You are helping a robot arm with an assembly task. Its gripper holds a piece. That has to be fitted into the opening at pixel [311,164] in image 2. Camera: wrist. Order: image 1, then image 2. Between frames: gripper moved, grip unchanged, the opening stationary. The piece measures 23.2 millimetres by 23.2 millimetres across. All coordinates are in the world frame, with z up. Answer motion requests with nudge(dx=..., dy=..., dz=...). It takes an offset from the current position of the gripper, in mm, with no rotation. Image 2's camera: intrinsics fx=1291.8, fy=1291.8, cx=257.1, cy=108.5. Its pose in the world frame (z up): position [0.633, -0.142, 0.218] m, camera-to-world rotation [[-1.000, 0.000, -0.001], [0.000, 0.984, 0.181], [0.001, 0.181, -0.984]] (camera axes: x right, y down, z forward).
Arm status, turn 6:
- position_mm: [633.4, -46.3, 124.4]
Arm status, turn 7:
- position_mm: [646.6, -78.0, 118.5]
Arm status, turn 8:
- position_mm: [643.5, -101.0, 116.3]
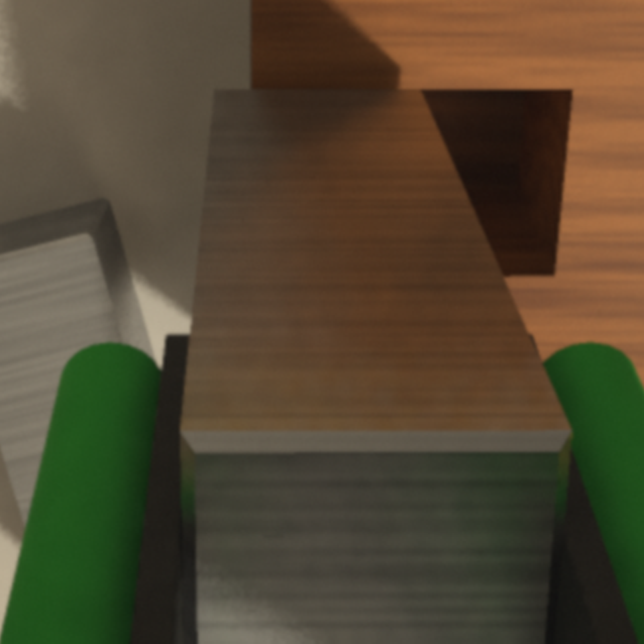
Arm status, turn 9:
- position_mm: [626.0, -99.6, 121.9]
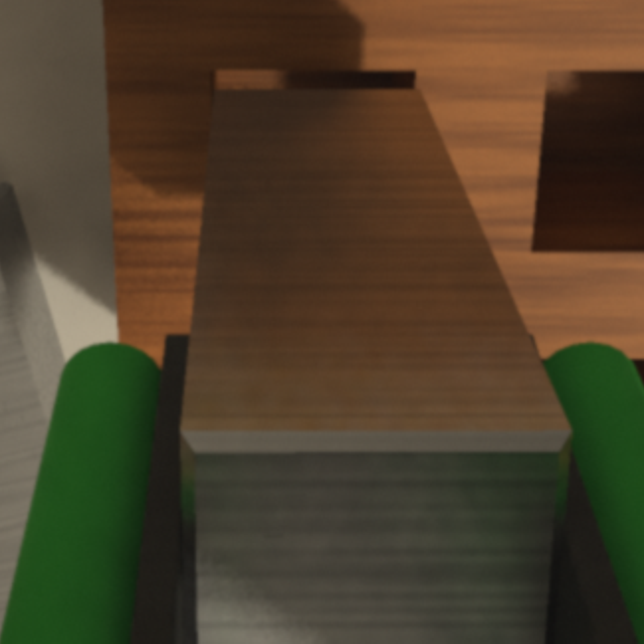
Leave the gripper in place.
nudge(dx=0.0, dy=0.0, dz=0.0)
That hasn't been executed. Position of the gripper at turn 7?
[646.6, -78.0, 118.5]
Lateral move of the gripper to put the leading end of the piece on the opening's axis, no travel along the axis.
nudge(dx=0.1, dy=1.5, dz=-0.3)
